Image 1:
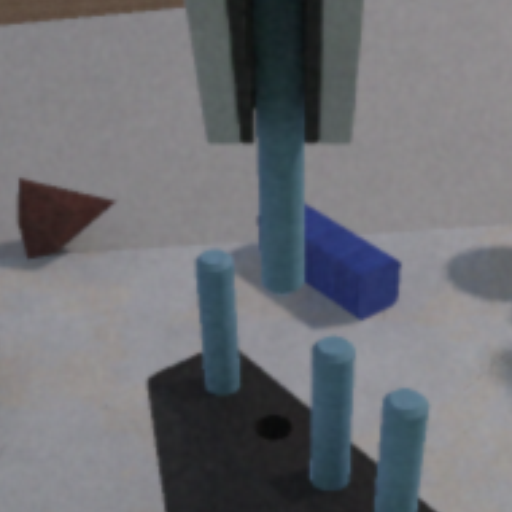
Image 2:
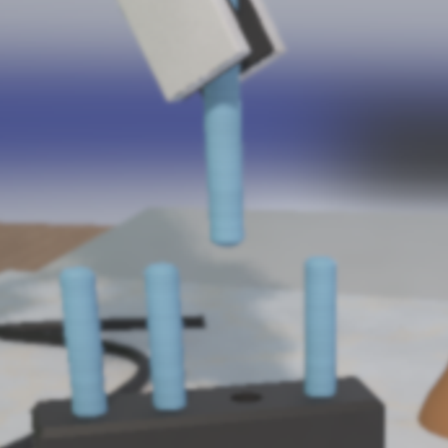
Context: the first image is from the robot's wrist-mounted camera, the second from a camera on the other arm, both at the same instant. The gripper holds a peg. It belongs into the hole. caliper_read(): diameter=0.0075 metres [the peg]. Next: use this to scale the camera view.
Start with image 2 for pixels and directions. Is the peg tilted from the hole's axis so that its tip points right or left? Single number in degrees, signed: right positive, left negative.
0.0

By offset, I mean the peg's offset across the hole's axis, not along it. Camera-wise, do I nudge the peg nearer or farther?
farther

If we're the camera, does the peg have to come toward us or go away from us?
away from us

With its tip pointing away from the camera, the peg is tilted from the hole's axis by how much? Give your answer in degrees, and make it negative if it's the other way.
0.0

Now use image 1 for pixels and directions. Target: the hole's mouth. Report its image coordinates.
x=273, y=427

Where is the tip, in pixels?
x=283, y=286

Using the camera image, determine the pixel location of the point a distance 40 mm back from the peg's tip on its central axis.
x=279, y=59

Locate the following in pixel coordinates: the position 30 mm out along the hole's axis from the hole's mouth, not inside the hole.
x=270, y=305

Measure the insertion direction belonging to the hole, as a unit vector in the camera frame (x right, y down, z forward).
[0.00, 0.75, 0.66]

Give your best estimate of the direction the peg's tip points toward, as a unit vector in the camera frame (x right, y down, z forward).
[0.00, 0.75, 0.66]

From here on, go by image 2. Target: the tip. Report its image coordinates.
x=227, y=244

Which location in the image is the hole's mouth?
x=246, y=397

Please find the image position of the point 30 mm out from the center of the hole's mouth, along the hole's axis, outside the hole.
x=242, y=269

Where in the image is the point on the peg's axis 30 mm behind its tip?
x=221, y=98

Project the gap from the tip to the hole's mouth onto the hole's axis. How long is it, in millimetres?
35.8 mm

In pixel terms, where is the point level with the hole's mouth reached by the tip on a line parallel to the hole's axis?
x=233, y=399

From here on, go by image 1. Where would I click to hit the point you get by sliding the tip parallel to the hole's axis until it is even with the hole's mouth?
x=285, y=435
